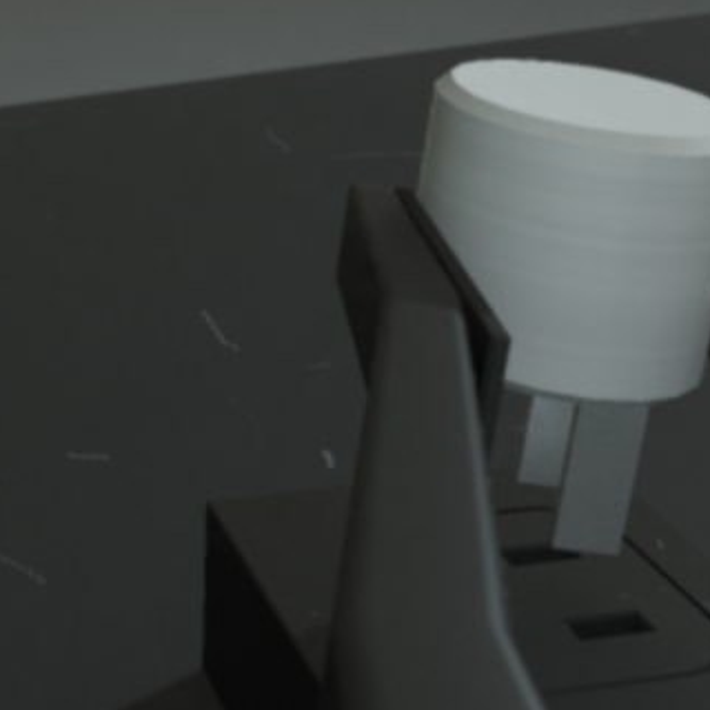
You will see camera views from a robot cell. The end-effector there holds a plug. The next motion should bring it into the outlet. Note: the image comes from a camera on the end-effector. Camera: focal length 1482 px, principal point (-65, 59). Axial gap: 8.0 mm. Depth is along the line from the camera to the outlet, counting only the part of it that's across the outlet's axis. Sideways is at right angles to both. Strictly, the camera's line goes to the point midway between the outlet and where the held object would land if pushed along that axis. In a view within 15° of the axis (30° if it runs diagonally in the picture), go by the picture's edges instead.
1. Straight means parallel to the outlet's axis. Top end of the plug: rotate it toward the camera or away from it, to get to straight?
Toward
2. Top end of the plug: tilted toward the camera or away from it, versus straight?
Away
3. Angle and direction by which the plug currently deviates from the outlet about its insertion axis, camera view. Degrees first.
15° clockwise
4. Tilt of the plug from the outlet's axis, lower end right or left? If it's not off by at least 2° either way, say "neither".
left
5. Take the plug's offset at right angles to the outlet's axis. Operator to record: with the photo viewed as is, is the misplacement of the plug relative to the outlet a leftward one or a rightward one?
Leftward
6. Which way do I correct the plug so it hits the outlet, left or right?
right
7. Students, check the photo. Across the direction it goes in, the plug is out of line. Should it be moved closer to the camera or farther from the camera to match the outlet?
Closer
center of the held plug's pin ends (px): (512, 510)
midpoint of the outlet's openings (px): (526, 593)
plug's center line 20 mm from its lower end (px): (545, 332)
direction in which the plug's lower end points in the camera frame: [-0.07, 0.97, 0.24]
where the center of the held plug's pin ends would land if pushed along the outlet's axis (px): (506, 578)
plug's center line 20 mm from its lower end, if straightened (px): (527, 333)
